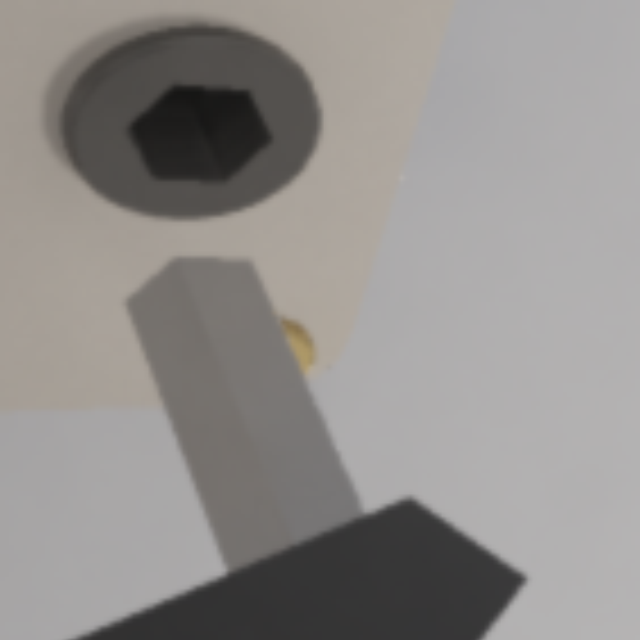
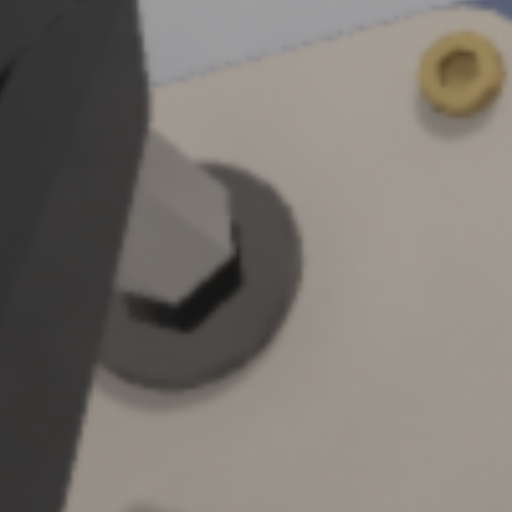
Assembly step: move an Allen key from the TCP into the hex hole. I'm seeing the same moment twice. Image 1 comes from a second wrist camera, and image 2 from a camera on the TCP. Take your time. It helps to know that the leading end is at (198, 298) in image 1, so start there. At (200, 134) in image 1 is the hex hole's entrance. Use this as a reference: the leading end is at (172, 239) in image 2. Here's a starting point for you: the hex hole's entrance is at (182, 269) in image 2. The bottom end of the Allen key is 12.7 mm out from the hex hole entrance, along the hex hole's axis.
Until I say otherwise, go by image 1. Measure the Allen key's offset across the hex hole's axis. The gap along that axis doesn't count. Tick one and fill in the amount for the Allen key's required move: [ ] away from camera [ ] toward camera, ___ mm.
Toward camera, 2.0 mm
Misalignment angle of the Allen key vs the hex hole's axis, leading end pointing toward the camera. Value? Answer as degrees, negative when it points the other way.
-0.6
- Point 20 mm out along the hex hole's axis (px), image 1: (287, 332)
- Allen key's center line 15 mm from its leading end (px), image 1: (266, 462)
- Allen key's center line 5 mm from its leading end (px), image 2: (141, 217)
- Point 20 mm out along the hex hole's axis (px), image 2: (61, 183)
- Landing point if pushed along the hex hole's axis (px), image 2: (240, 289)
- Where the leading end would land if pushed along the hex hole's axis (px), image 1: (148, 175)
